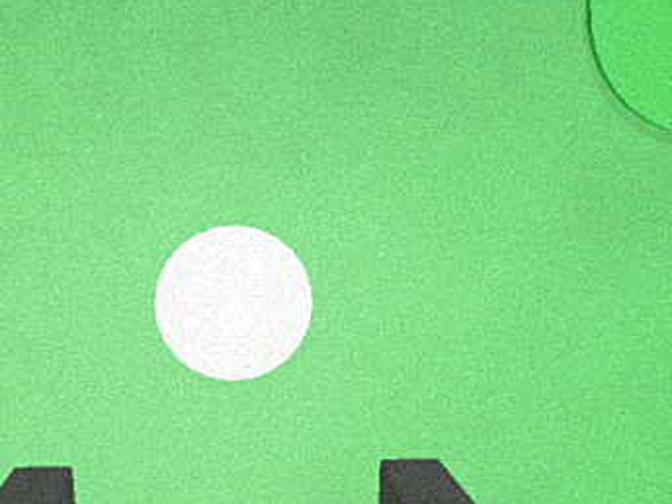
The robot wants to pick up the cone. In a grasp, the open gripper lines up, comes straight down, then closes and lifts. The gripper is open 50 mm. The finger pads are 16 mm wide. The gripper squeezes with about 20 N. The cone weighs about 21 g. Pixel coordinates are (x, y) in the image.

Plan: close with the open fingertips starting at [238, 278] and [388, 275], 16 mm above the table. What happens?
A finger hits the cone on the way in.
